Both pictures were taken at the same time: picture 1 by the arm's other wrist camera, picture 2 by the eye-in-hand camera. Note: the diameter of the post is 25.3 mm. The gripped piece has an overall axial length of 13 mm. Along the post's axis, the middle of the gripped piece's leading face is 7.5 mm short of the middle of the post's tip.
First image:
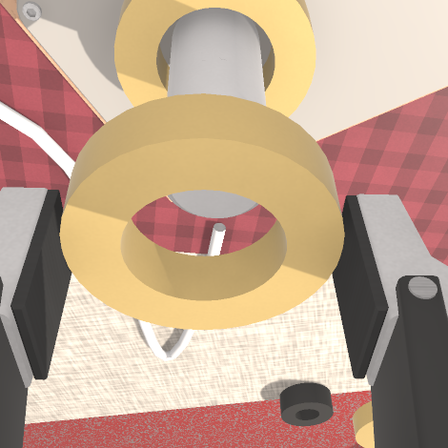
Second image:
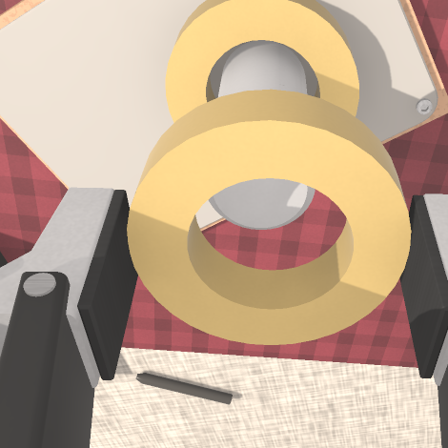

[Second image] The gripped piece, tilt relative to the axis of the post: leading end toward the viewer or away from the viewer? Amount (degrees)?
0°

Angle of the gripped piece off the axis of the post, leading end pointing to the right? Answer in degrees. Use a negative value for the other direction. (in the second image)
0

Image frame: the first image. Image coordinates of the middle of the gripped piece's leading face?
(204, 205)

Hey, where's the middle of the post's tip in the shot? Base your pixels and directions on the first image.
(217, 184)

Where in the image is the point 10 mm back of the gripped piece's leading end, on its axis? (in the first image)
(204, 240)

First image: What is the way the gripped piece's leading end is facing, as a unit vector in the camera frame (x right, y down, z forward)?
[-0.05, -0.75, 0.65]

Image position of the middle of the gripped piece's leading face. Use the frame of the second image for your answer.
(272, 212)

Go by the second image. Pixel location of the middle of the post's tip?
(259, 189)

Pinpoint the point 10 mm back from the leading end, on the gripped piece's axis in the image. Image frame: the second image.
(271, 240)

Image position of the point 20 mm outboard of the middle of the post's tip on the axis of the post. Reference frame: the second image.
(257, 244)

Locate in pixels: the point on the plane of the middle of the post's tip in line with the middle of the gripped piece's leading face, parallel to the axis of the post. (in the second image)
(272, 192)

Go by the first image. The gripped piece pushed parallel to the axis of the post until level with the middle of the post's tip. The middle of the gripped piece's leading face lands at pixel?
(204, 181)

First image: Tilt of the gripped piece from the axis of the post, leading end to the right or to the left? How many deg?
0°

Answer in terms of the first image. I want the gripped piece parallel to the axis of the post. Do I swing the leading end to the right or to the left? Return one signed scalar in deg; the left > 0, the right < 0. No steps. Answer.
0
